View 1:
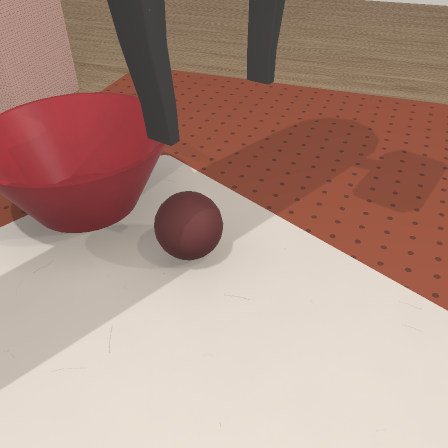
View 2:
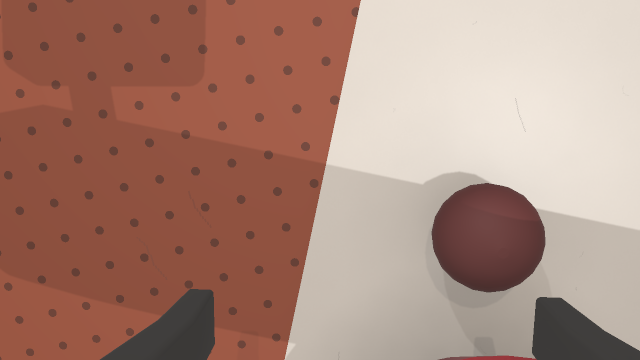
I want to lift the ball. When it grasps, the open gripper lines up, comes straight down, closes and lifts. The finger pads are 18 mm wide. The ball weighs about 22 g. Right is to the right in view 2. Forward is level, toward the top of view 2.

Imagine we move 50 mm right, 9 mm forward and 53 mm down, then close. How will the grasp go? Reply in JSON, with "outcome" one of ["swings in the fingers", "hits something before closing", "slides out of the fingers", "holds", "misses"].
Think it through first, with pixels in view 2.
Open fingertips: (376, 241) and (618, 246)
Their height above the table: 24 mm
Way in: clear.
The fingers overlap it by 18 mm from their tips.
Width at the pads: 39 mm
Once gripped, the pads press on it about 10° from head-on.
Weight: about 22 g
Center of mass: (486, 237), 2 mm horizontally from the middle of where it's gripped
The pads can hold that.
Answer: {"outcome": "holds"}

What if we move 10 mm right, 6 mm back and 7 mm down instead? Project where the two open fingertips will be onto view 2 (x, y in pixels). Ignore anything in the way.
(252, 328) and (557, 336)

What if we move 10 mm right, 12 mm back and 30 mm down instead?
(264, 316) and (529, 322)

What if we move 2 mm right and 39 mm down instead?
(245, 273) and (499, 279)

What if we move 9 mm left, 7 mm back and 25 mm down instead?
(205, 306) and (476, 313)

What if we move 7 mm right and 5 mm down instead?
(239, 312) and (550, 319)

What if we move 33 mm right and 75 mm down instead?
(331, 246) and (547, 250)
